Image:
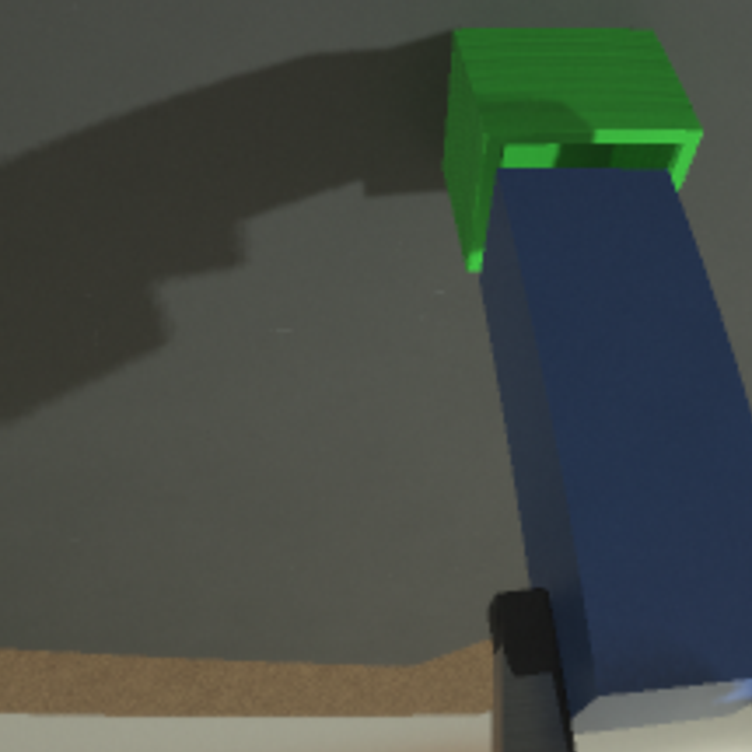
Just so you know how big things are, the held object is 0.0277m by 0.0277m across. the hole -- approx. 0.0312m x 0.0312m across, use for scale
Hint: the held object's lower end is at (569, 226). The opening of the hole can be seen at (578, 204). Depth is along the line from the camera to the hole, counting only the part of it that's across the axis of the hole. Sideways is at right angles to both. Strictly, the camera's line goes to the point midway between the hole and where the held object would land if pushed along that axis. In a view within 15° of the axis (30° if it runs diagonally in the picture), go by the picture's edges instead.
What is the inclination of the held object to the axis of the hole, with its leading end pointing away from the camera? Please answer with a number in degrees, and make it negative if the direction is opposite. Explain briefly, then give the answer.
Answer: If it were straight, the held object would be seen about 53° from end-on
It's seen about 50° from end-on
Its rear end leans 53 - 50 = 3° toward the camera, so its leading end points away from the camera
Answer: 3
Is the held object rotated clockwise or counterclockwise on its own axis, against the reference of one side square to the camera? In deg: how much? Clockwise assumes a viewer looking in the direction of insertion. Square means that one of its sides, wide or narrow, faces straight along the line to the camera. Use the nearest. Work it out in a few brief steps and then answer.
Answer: Across its leading end, its midline runs from (487, 227) to (647, 227)
Square to the camera, that would run from (489, 246) to (650, 208)
So it's rolled about 21° clockwise
Answer: clockwise, 21°
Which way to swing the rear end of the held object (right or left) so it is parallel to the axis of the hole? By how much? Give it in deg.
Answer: right, 1°
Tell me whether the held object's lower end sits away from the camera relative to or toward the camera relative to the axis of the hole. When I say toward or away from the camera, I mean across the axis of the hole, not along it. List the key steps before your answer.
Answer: Leading end at (569, 226), hole at (578, 204)
Gap along the axis ≈ 13.3 mm
Pushed straight in, it lands at (551, 169)
Its miss has a component of 41.1 px toward the camera
Scale that way ≈ 3.5 px/mm
Offset = 41.1 / 3.5 = 11.7 mm
Answer: toward
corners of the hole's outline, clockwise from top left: (505, 148), (678, 146), (637, 252), (487, 259)
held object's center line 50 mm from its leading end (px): (635, 499)
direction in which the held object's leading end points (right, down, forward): [-0.08, -0.94, 0.33]
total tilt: 3°
